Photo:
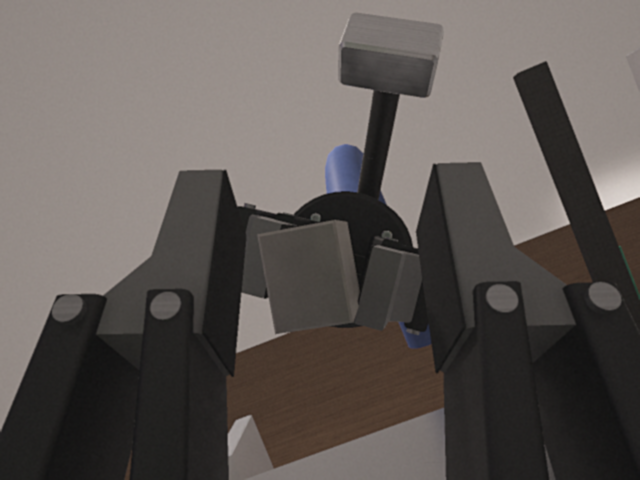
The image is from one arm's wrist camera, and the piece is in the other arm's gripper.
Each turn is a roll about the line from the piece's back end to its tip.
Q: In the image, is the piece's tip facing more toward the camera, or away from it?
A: toward

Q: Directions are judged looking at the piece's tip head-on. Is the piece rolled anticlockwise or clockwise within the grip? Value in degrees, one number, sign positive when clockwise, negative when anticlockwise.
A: -24

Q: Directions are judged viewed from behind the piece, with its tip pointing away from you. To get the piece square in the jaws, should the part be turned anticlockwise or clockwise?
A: anticlockwise
